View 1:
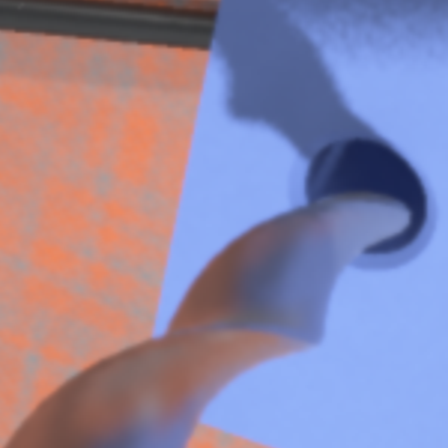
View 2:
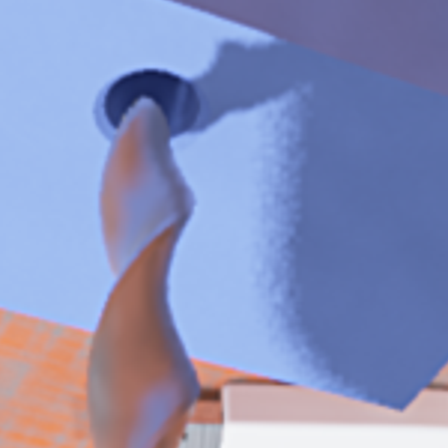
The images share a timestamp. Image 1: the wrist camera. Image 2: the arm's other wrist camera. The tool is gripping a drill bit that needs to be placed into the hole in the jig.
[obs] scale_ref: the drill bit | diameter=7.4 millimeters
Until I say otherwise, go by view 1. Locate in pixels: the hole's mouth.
[362, 201]
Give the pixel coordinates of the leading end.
[355, 218]
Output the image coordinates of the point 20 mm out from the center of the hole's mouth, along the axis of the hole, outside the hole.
[258, 334]
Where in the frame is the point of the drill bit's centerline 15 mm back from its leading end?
[252, 316]
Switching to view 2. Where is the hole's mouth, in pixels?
[151, 113]
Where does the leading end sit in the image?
[149, 135]
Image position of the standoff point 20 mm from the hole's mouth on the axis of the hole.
[147, 301]
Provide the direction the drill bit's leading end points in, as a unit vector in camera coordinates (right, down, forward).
[0.00, -0.66, 0.75]
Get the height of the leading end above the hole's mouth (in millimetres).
2
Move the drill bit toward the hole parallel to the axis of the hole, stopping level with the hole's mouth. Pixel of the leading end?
[149, 114]
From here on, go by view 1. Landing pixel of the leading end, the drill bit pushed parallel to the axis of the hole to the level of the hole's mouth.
[366, 204]
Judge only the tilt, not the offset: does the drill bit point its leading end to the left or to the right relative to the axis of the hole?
Right
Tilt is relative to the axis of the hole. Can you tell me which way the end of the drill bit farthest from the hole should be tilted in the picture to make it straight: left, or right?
Right
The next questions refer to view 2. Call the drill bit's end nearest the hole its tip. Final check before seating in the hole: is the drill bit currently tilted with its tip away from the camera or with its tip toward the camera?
It is tilted with its tip 5° away from the camera.
